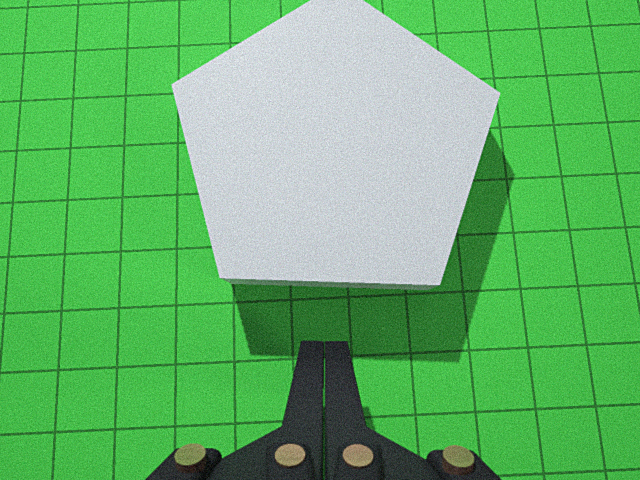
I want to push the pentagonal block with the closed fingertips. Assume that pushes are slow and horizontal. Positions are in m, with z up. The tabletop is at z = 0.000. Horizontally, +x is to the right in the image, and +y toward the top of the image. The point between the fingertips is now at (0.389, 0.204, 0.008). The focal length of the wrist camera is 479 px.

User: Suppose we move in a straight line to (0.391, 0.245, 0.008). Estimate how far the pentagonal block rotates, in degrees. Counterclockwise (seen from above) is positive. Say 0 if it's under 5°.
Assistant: 0

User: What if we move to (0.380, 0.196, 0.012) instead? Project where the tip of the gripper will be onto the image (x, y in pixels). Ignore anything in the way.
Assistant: (283, 408)

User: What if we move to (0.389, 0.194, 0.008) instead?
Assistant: (324, 418)

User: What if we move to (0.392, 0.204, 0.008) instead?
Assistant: (333, 373)

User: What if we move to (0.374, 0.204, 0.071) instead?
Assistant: (184, 423)
